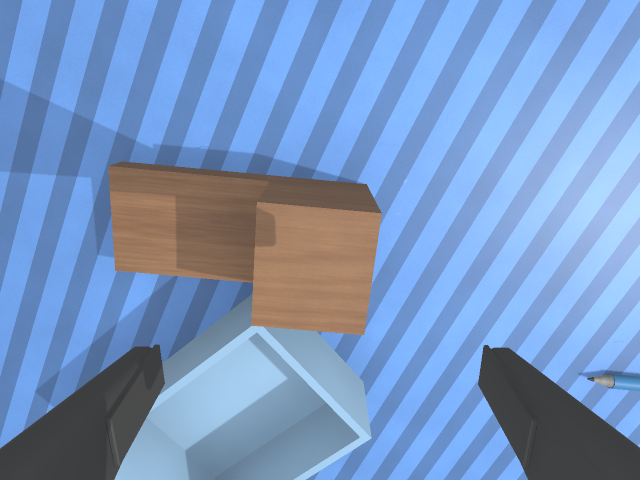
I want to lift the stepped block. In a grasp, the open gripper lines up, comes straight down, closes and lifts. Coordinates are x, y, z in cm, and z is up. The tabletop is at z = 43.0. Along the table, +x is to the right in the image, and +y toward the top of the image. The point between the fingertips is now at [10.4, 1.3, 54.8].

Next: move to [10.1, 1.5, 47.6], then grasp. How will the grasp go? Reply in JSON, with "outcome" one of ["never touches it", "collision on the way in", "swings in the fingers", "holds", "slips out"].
{"outcome": "holds"}

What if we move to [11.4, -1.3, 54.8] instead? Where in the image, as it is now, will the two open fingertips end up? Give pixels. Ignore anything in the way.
[211, 444] and [505, 445]

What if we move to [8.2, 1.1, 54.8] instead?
[77, 369] and [392, 370]

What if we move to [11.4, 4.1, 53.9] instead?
[203, 248] and [521, 249]

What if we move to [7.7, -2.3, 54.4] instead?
[89, 459] and [366, 460]
